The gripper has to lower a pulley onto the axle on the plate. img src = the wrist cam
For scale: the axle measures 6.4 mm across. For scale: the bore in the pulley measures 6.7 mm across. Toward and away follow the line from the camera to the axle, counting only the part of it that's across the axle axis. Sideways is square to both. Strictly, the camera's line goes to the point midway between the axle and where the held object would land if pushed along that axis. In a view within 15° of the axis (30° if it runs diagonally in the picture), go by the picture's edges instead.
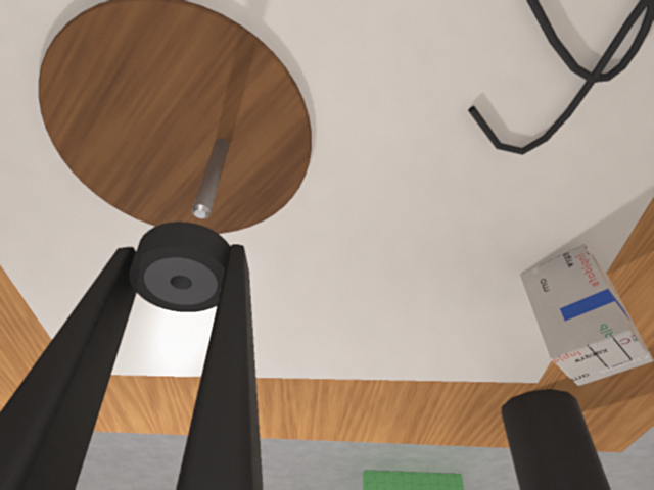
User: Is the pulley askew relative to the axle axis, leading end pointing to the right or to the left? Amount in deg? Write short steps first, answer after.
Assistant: Leading end at [187, 255]
10 mm back along its center line: [182, 277]
If it were straight, that would be at [180, 277]
The difference has a component of 2.0 px to the right
At about 3.29 px/mm, that's 2.0 / 3.29 = 0.6 mm
Its rear end leans asin(0.6 / 10) = 3° that way, so its leading end points to the left
Answer: 3° left
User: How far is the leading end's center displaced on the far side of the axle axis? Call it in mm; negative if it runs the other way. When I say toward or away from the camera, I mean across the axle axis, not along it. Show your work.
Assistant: Leading end at [187, 255], axle at [200, 214]
Gap along the axis ≈ 17.8 mm
Pushed straight on, it lands at [198, 219]
Its miss has a component of 5.6 px further from the camera
Scale that way ≈ 2.04 px/mm
Offset = 5.6 / 2.04 = 2.7 mm
Answer: 2.7
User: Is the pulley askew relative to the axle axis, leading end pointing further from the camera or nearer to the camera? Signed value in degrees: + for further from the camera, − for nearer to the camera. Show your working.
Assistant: Leading end at [187, 255]
10 mm back along its center line: [182, 277]
If it were straight, that would be at [180, 277]
The difference has a component of 0.7 px nearer to the camera
At about 2.02 px/mm, that's 0.7 / 2.02 = 0.3 mm
Its rear end leans asin(0.3 / 10) = 2° that way, so its leading end points further from the camera
Answer: 2
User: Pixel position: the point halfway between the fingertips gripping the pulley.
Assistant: [186, 256]
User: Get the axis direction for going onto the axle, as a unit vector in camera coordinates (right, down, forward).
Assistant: [0.02, -0.70, 0.71]
